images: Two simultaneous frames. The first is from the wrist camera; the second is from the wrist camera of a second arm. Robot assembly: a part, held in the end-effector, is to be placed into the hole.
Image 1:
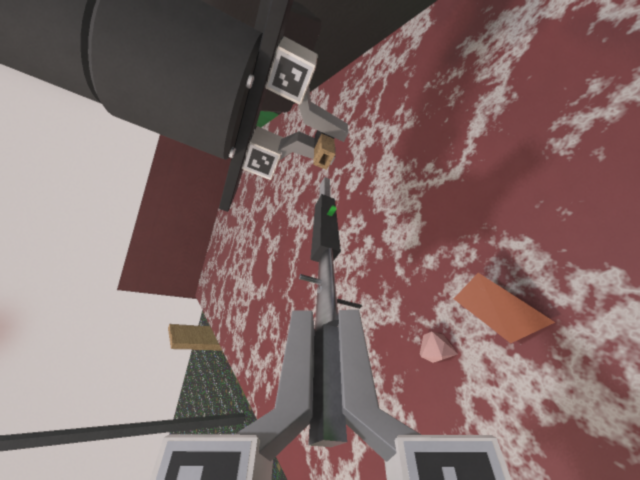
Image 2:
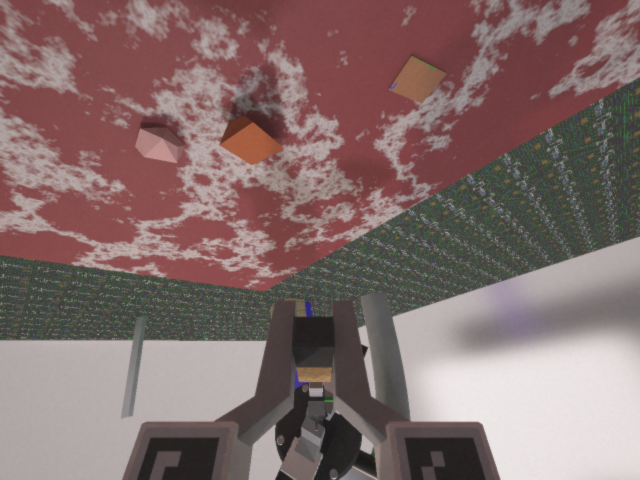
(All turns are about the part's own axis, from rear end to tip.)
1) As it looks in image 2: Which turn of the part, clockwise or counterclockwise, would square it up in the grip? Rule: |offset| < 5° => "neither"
clockwise
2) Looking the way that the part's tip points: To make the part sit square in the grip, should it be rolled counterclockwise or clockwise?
counterclockwise
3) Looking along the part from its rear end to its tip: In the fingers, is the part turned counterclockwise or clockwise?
clockwise
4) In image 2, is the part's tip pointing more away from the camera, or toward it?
toward
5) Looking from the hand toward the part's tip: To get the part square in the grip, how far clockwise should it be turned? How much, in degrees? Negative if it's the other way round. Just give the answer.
-27
